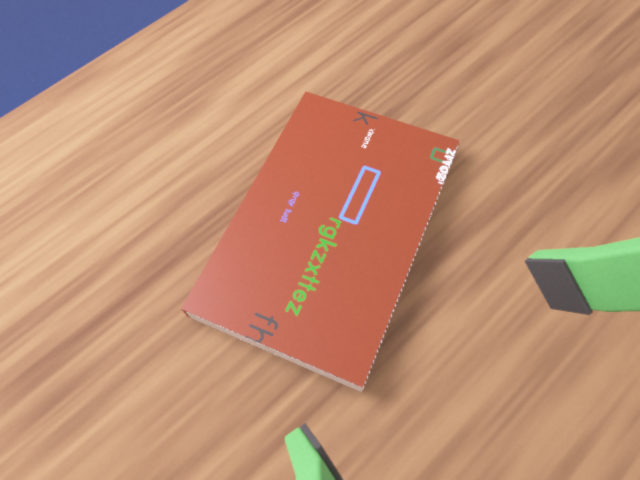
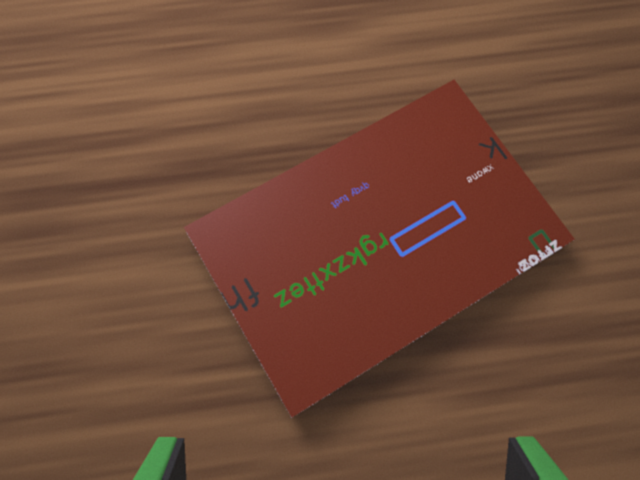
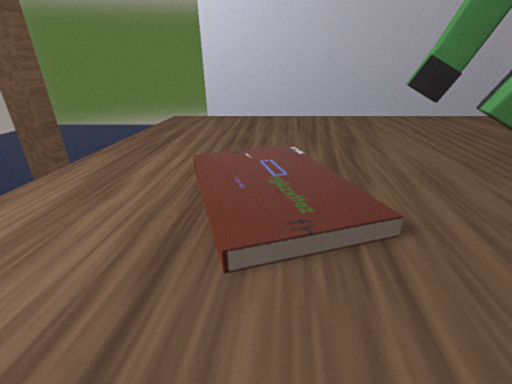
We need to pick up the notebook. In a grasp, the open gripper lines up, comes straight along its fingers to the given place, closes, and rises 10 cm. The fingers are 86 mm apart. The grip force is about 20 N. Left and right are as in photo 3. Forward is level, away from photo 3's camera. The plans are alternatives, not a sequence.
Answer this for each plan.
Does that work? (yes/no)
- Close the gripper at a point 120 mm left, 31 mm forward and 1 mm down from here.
no
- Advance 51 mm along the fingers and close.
no
